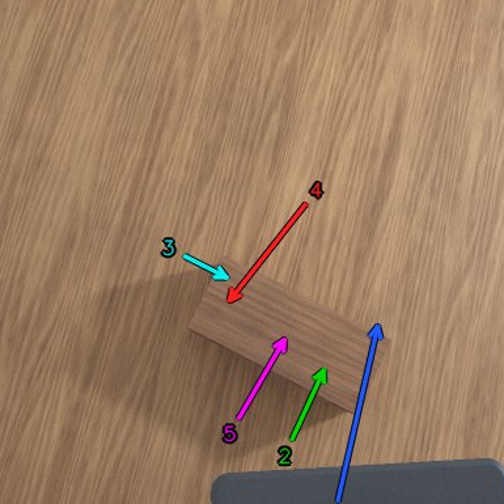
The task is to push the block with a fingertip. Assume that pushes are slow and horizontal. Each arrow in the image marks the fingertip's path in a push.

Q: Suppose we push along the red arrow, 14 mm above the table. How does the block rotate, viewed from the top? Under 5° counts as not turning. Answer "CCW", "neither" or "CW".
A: CCW
